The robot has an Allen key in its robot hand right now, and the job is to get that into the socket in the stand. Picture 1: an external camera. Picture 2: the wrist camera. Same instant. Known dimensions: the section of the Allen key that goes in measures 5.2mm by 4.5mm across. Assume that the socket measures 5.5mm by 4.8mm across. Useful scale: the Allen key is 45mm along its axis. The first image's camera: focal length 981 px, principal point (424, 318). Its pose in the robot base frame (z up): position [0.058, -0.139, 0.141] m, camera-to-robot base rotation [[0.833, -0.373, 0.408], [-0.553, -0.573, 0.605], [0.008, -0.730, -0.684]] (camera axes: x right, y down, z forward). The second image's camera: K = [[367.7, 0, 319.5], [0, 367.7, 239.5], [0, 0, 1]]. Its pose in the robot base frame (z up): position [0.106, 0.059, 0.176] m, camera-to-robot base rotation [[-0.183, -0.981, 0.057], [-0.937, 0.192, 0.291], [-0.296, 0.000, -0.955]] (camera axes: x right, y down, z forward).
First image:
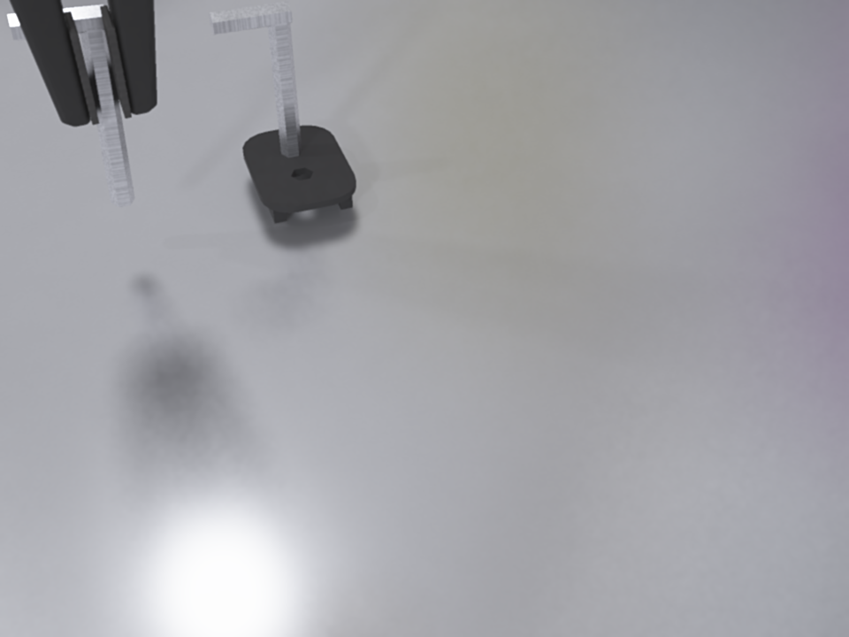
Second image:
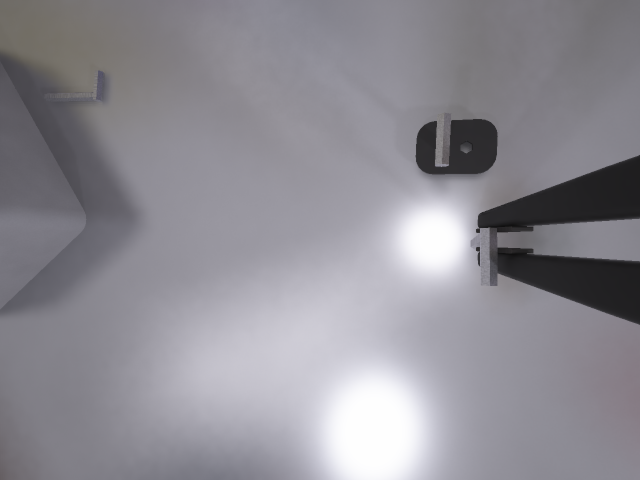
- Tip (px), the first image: (123, 201)
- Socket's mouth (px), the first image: (302, 174)
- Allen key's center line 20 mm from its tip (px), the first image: (109, 121)
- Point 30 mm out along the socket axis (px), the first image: (291, 59)
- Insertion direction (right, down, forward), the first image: [-0.01, 0.73, 0.68]
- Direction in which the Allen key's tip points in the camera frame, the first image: [-0.06, 0.76, 0.65]
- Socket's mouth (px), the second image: (466, 146)
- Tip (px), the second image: (476, 243)
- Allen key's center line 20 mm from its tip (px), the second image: (481, 241)
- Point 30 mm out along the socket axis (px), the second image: (473, 126)
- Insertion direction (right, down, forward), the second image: [0.30, 0.00, 0.96]
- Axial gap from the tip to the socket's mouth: 5.6 mm
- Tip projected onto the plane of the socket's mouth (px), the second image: (474, 243)
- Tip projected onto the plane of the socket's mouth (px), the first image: (128, 221)
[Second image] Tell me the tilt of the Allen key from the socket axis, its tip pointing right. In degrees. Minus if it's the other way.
1
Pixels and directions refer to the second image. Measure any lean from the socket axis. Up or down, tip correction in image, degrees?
Up 3°
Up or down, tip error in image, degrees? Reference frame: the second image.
Down 3°
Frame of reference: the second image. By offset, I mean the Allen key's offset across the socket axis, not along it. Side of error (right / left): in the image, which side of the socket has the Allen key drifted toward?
Right
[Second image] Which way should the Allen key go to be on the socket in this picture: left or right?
left
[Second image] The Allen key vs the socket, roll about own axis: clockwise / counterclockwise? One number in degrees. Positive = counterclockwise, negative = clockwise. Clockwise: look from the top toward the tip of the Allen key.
3
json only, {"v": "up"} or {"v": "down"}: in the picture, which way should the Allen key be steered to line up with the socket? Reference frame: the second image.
{"v": "up"}
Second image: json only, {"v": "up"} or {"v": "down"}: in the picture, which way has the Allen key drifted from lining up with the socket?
{"v": "down"}
